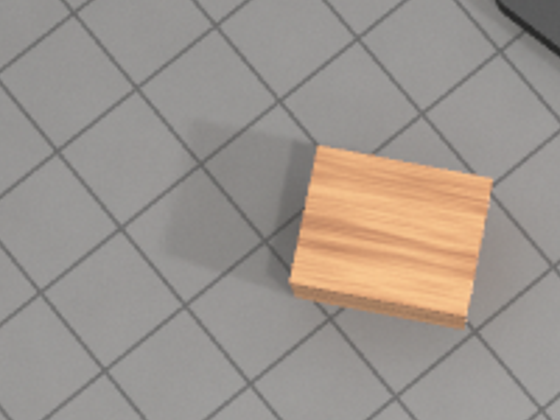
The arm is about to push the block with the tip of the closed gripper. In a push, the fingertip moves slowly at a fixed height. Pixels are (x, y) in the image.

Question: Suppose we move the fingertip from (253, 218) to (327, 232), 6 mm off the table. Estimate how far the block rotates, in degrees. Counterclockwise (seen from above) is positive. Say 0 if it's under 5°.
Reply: 0
